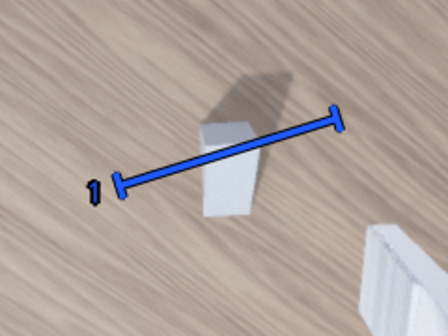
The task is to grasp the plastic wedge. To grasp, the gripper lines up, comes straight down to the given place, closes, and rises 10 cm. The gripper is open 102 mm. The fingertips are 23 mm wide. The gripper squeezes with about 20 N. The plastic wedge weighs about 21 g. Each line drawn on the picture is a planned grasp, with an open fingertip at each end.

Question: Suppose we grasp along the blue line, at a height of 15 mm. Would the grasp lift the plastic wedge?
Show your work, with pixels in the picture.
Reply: Open fingertips: (119, 185) and (336, 118)
Way in: clear.
The fingers overlap it by 25 mm from their tips.
Width at the pads: 27 mm
Once gripped, the pads press on it head-on.
Weight: about 21 g
Center of mass: (227, 164), 8 mm horizontally from the middle of where it's gripped
The pads can hold that.
Answer: Yes
